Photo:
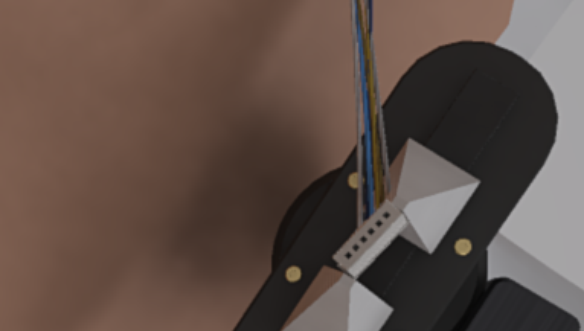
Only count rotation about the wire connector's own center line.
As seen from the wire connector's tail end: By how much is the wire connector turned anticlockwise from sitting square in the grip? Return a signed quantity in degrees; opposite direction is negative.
10
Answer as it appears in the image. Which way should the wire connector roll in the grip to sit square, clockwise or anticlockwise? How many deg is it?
10 degrees anticlockwise
